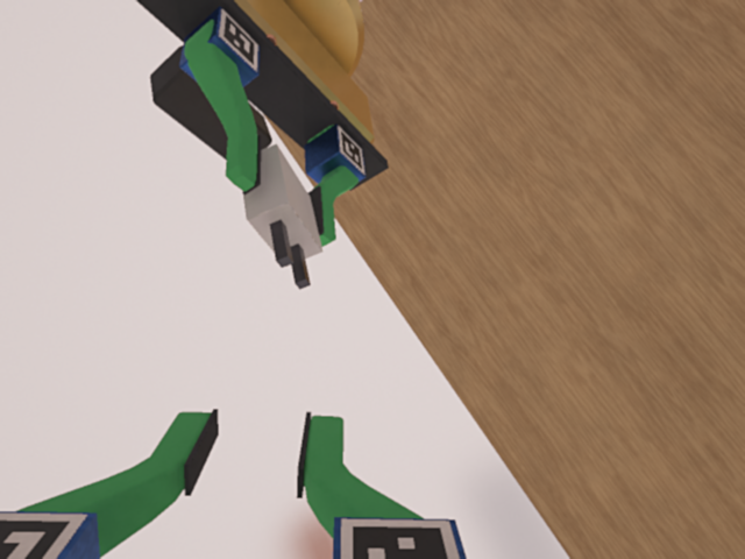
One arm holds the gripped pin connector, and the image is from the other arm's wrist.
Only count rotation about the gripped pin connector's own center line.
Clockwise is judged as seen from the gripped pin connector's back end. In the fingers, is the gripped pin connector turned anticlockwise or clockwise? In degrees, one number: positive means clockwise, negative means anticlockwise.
-17

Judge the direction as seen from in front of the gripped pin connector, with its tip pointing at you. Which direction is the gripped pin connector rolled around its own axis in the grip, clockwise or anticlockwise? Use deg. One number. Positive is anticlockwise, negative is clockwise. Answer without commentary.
-17

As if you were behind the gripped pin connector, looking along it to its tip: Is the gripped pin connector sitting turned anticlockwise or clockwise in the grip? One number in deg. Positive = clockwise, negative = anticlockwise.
-17
